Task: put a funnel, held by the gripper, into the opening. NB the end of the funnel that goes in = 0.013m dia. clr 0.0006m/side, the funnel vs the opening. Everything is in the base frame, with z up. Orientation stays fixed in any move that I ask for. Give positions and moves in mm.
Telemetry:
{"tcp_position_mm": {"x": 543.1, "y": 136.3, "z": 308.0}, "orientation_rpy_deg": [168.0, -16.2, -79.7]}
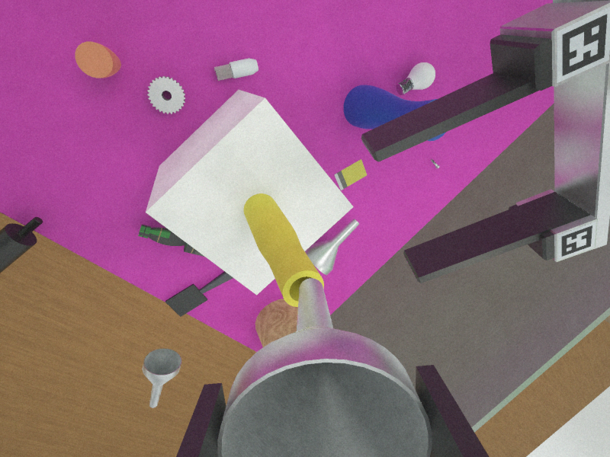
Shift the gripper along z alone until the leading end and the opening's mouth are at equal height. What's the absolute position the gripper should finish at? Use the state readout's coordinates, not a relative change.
{"x": 543.1, "y": 136.3, "z": 295.1}

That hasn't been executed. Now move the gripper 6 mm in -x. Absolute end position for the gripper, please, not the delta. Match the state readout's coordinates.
{"x": 537.1, "y": 136.3, "z": 308.0}

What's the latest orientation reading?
[168.0, -16.2, -79.7]
